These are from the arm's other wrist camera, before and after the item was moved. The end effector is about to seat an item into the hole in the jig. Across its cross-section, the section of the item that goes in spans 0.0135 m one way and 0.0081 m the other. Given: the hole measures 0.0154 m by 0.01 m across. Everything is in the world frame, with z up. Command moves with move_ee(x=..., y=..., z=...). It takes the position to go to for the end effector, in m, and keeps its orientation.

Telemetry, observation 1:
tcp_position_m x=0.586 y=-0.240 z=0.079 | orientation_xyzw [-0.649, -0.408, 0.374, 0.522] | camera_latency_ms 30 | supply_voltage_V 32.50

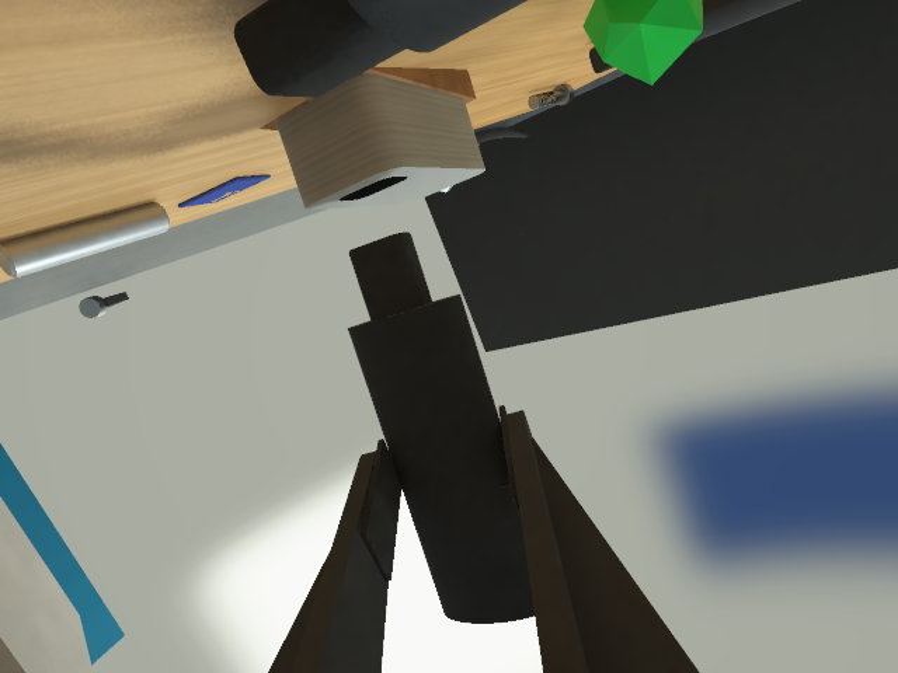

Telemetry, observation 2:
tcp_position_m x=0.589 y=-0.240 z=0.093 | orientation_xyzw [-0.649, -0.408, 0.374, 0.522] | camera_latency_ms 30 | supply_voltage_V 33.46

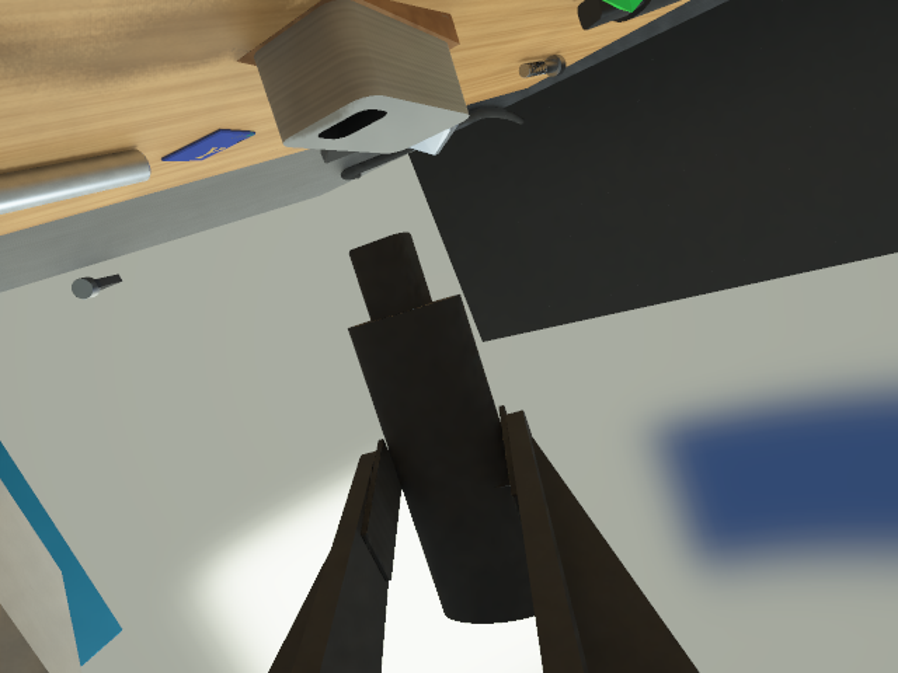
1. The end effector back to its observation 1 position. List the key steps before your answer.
Now at x=0.589 y=-0.240 z=0.093
Move by x=-0.003 y=0.000 z=-0.014
x: 0.589 - 0.003 = 0.586
y: -0.240 + 0.000 = -0.240
z: 0.093 - 0.014 = 0.079
=> move_ee(x=0.586, y=-0.240, z=0.079)
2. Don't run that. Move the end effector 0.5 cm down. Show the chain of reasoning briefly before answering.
Now at x=0.589 y=-0.240 z=0.093
Move by x=0.000 y=0.000 z=-0.005
x: 0.589 + 0.000 = 0.589
y: -0.240 + 0.000 = -0.240
z: 0.093 - 0.005 = 0.088
=> move_ee(x=0.589, y=-0.240, z=0.088)
